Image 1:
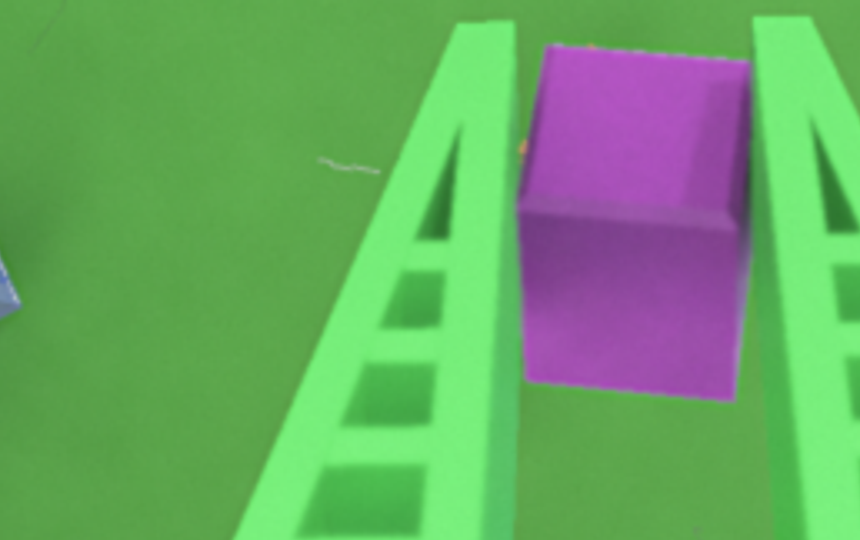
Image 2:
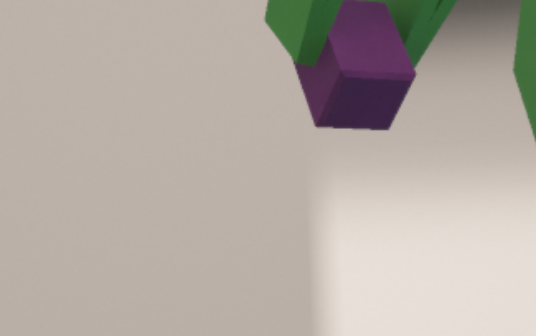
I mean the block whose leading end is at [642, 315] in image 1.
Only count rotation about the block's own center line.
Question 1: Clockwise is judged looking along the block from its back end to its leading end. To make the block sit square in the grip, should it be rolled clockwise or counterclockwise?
counterclockwise
